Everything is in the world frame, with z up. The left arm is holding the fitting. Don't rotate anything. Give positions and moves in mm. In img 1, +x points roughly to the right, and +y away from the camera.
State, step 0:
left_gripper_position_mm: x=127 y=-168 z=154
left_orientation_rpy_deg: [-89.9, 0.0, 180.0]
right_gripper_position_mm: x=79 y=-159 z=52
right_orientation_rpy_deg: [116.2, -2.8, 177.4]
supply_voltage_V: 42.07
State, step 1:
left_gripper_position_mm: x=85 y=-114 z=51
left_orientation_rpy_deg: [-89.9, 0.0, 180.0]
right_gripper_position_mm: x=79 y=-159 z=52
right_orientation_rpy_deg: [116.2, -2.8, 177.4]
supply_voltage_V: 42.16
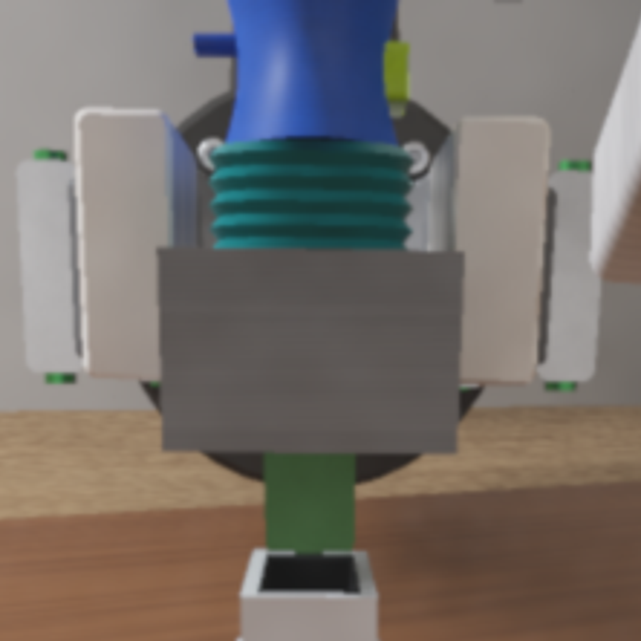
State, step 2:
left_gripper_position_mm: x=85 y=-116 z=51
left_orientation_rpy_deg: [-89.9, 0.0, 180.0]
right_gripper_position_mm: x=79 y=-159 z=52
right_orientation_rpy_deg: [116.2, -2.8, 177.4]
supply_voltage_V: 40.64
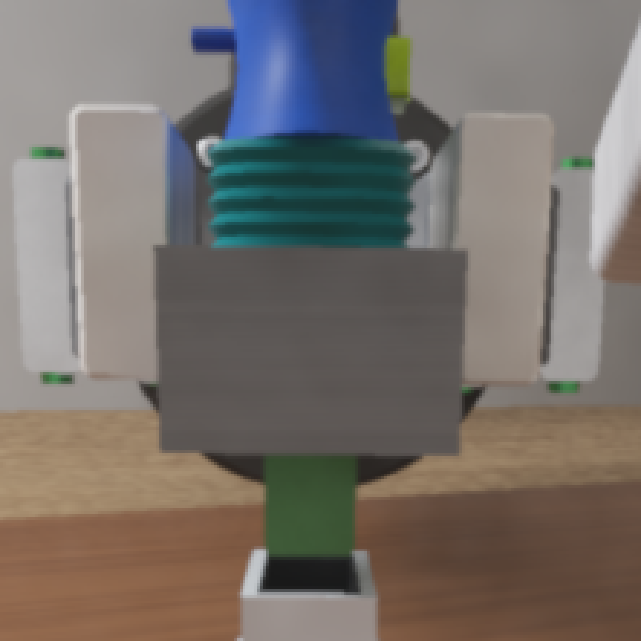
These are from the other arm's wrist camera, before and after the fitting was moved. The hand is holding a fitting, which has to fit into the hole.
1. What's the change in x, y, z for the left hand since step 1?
x=0 y=-2 z=0
